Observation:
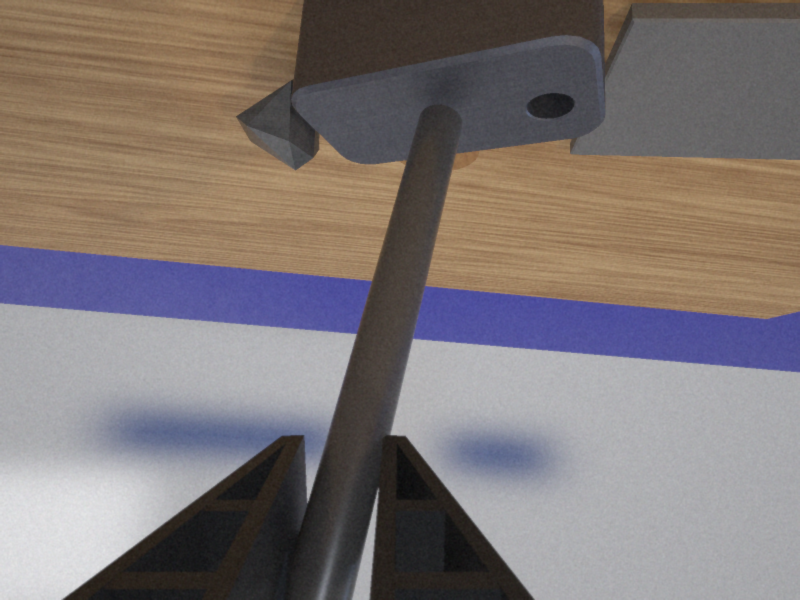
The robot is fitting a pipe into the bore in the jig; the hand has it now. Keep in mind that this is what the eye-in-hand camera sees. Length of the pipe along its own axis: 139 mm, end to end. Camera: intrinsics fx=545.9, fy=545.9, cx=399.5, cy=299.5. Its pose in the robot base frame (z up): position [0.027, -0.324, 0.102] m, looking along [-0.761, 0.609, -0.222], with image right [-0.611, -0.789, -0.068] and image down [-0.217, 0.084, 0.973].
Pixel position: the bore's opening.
(550, 107)

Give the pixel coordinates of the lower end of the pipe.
(440, 122)

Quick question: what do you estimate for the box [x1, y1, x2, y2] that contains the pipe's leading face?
[419, 104, 462, 139]

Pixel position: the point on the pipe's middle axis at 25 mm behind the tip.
(418, 207)

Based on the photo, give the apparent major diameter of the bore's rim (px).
48 px

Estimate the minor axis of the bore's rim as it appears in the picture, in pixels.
26 px

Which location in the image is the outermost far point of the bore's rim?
(547, 120)

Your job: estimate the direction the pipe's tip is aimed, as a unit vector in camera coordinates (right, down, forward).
[0.22, -0.86, 0.47]

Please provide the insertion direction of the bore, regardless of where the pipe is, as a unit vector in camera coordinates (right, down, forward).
[0.07, -0.97, 0.22]

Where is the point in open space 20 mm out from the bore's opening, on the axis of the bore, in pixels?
(549, 190)

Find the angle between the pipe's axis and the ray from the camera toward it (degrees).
43.5 degrees

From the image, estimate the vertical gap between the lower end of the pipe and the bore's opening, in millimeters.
4.0 mm

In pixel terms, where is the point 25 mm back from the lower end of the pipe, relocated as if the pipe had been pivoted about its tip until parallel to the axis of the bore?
(434, 226)

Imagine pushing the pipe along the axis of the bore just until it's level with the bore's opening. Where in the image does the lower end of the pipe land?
(441, 106)

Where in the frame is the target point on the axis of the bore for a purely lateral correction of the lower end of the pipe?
(550, 123)

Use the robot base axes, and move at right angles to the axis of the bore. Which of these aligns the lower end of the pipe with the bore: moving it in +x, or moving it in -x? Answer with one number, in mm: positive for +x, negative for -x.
-13.0

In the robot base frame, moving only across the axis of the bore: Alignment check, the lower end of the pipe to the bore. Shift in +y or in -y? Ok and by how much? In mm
-y, 20.5 mm

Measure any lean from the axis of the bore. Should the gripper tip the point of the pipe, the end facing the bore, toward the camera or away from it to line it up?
Toward the camera

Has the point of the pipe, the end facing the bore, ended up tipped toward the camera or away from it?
Away from it

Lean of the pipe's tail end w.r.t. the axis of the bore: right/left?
left

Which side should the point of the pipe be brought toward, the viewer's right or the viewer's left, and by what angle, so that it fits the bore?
The viewer's left, 6.4°

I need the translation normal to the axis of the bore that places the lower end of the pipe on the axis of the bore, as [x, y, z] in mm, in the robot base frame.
[-13.0, -20.5, 0.0]

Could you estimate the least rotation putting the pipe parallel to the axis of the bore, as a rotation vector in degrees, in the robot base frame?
[-2, -18, 0]

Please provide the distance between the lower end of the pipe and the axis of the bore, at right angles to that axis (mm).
24.3 mm
